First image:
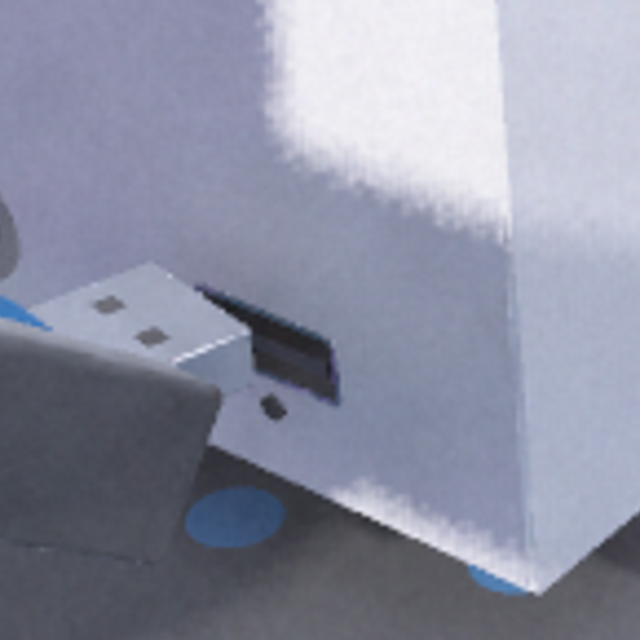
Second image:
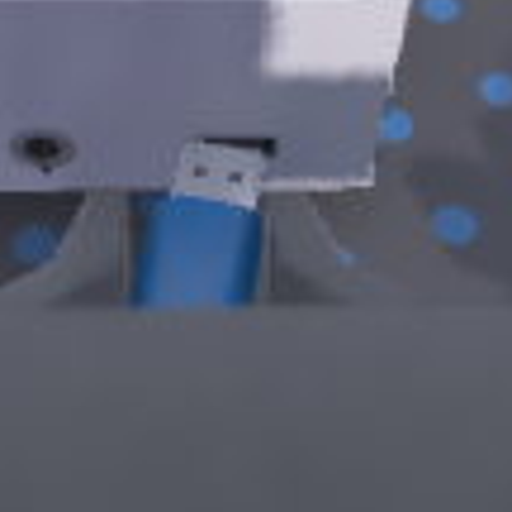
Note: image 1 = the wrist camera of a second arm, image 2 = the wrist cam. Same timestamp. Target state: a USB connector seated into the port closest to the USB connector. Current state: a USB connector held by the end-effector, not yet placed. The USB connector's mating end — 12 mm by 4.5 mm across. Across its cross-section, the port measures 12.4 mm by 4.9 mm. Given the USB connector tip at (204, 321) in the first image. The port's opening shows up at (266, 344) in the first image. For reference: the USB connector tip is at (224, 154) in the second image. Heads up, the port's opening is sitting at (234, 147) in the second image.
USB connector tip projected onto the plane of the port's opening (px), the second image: (223, 134)
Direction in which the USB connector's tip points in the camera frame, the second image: [0.21, -0.72, 0.66]
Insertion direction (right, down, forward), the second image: [0.00, -0.78, 0.63]

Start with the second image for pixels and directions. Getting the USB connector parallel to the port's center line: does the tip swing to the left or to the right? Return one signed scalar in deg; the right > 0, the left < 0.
-12

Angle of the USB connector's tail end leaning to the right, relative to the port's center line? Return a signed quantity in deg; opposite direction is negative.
-12
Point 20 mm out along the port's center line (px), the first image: (57, 490)
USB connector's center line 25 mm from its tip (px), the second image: (190, 294)
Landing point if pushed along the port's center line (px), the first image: (243, 295)
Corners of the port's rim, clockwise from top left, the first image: (197, 287), (330, 343), (337, 402), (206, 345)

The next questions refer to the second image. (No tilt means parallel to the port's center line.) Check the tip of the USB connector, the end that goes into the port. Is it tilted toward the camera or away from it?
Away from it
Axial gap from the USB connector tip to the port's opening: 3.9 mm

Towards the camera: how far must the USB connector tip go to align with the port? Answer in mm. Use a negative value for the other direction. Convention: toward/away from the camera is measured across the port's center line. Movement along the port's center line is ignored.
-3.5

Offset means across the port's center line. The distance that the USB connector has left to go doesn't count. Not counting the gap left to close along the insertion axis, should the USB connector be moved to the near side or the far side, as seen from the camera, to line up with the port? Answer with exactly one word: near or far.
far

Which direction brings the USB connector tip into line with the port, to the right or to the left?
Right

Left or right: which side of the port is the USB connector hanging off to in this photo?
left
